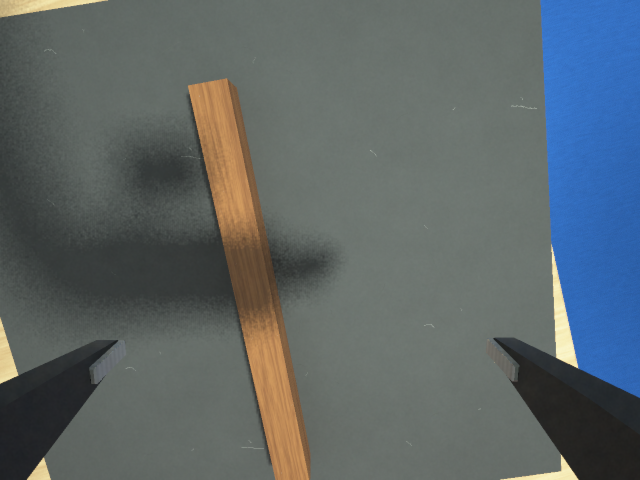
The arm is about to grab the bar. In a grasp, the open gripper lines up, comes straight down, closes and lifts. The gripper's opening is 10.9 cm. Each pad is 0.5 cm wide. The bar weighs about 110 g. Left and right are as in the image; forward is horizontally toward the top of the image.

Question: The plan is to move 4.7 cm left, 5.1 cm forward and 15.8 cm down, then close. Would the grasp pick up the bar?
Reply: Yes

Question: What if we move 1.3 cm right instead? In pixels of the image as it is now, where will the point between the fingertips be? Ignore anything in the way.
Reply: (350, 345)

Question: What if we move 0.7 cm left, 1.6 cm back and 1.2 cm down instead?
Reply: (286, 373)
